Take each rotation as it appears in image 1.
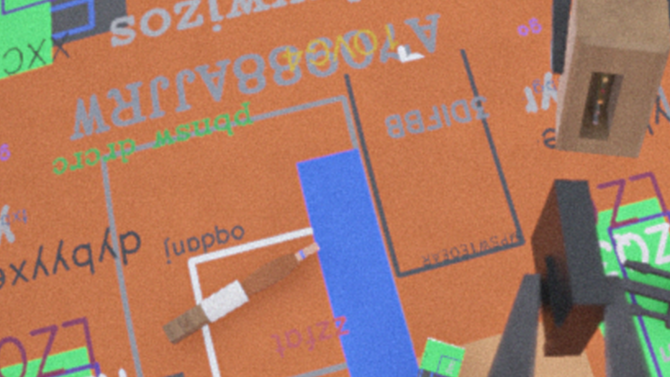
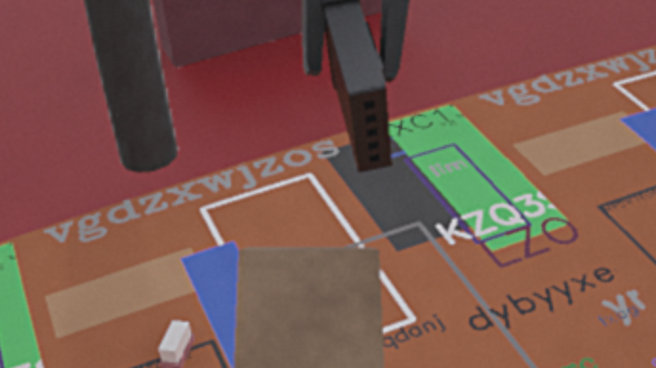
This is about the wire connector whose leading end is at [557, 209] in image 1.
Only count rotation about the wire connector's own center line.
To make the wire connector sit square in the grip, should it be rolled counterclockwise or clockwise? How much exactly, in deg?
counterclockwise, 14°
